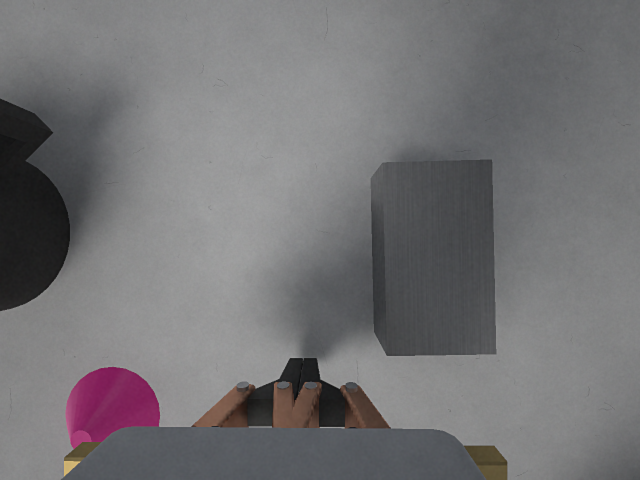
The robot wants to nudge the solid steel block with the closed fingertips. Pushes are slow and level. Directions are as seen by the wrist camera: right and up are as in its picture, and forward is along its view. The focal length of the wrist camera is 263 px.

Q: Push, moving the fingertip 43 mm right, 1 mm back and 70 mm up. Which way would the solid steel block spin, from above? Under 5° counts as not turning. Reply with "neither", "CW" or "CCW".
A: CW

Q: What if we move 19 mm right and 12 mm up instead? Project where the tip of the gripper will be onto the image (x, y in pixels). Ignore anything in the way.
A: [341, 343]
